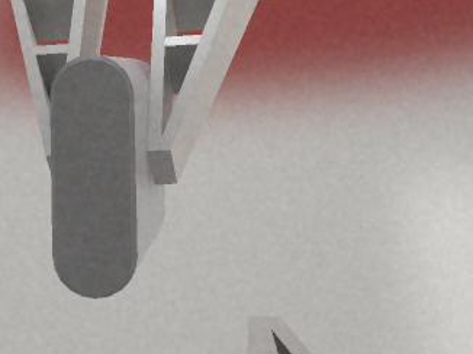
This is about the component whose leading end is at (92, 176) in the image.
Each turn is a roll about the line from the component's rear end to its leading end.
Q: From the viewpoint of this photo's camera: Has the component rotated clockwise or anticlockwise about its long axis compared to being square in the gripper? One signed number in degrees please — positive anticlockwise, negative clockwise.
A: -2.5
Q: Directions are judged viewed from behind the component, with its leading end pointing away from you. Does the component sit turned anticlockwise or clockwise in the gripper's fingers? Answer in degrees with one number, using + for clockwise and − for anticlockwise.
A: -2.5
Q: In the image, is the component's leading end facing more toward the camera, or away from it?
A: toward
